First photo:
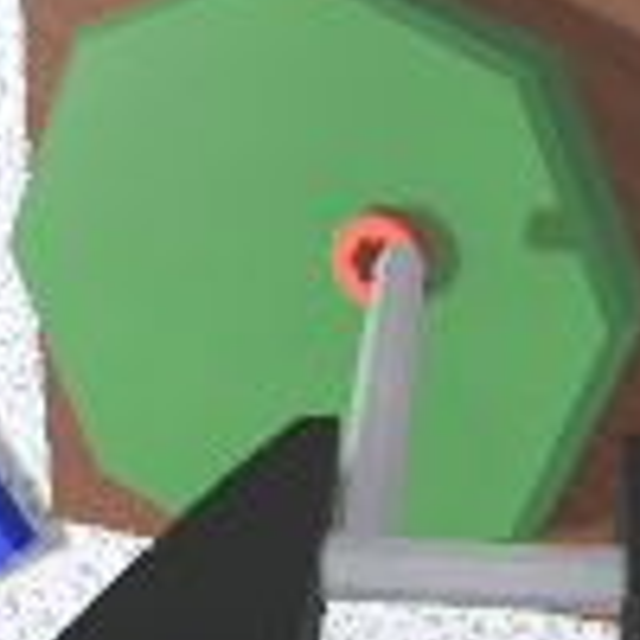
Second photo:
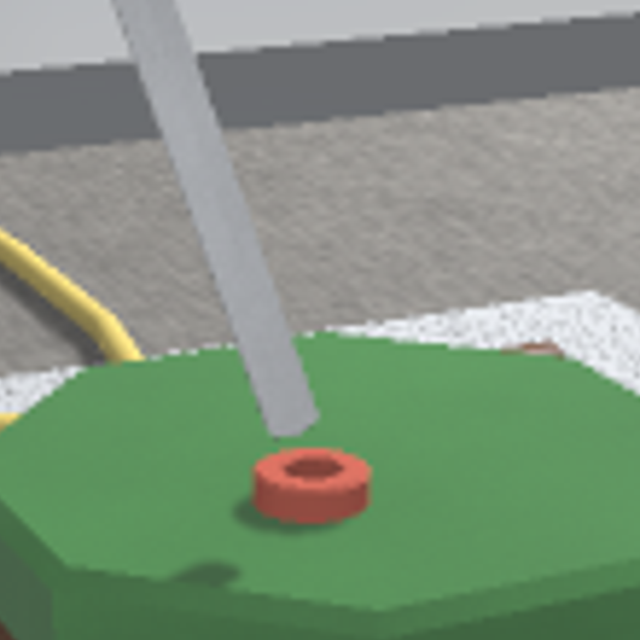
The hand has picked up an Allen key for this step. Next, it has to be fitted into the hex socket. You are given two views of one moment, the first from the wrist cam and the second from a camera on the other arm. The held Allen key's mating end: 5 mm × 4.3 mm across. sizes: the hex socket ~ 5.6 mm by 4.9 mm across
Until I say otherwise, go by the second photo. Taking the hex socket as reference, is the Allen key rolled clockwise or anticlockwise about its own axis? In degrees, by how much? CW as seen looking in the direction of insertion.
Hard to tell from this view: probably between 18° clockwise and 19° anticlockwise. I'd look again from closer, or from another side.
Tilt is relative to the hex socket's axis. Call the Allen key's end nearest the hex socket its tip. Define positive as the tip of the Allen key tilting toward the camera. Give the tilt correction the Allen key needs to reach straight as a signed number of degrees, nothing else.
11
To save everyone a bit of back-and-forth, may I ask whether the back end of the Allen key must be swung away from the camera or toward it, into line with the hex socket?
Away
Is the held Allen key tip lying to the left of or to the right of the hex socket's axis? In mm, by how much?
left, 1.6 mm
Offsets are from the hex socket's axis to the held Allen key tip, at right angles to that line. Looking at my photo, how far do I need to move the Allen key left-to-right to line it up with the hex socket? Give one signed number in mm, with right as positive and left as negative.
+1.6 mm
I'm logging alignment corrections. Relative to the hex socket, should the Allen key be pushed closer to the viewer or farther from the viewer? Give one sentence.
It should be pushed farther from the viewer.
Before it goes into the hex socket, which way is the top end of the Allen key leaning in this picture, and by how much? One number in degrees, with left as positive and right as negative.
17°
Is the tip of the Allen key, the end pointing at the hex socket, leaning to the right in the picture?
Yes
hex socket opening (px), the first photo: (375, 263)
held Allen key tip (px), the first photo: (401, 261)
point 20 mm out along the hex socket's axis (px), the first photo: (294, 324)
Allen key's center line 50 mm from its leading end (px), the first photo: (364, 519)
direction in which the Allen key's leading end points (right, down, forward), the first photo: [0.01, -0.35, 0.94]
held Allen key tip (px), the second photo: (293, 424)
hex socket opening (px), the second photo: (311, 467)
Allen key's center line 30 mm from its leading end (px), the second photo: (182, 111)
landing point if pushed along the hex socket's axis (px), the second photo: (293, 493)
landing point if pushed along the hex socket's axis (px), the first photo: (424, 243)
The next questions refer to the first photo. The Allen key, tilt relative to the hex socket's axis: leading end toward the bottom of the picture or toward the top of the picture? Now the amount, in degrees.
up, 6°
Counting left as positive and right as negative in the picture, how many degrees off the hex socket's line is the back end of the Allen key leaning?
-19°
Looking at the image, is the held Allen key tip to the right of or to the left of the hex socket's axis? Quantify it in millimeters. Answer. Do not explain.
right, 5.6 mm
